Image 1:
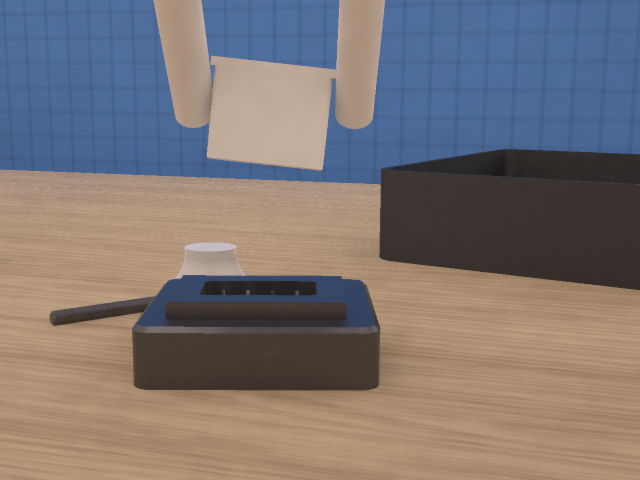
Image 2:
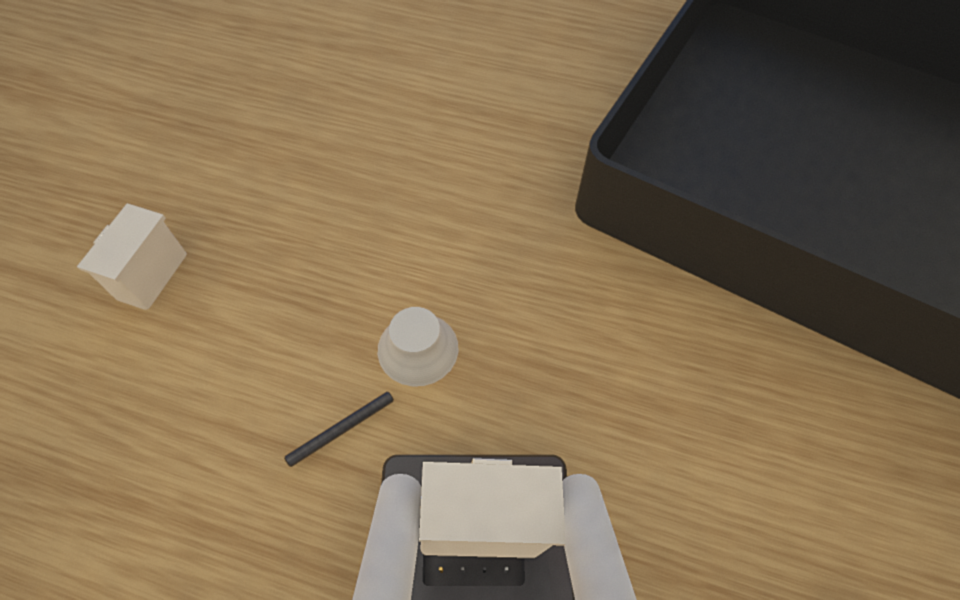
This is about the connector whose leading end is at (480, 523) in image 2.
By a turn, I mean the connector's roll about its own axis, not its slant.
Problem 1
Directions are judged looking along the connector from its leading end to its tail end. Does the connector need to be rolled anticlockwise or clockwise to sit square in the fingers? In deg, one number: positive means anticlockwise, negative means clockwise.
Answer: -1
